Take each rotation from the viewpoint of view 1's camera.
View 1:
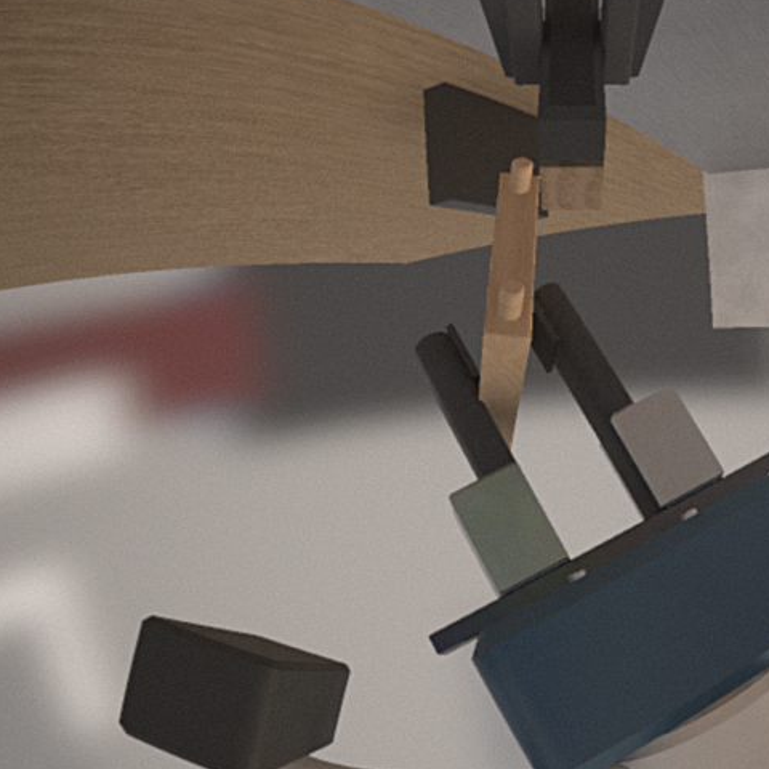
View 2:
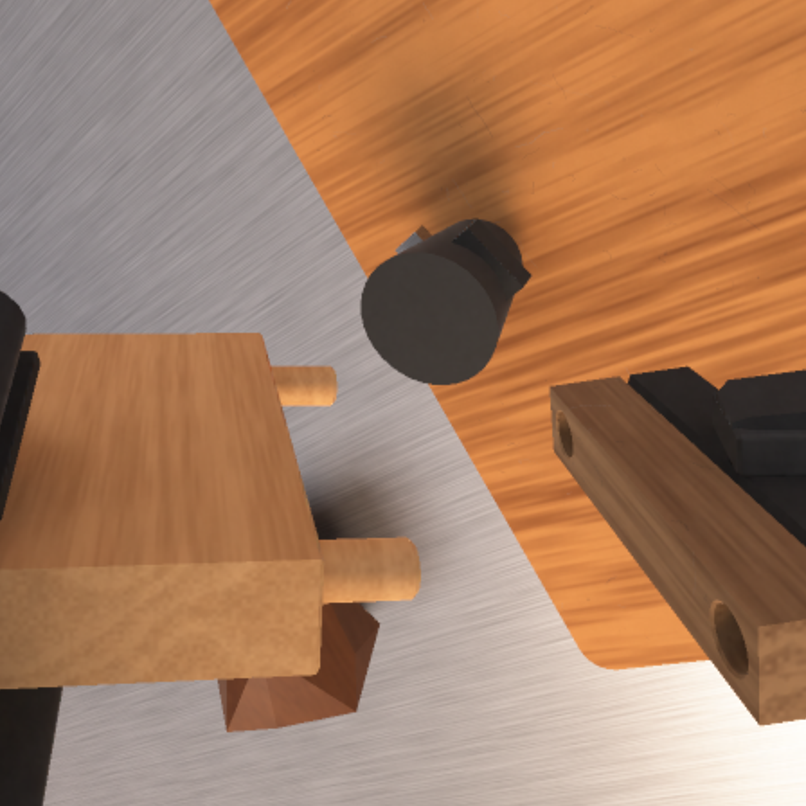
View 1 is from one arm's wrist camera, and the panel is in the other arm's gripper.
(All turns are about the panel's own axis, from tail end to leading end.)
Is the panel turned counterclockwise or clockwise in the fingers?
clockwise
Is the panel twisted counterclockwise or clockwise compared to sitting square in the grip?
clockwise
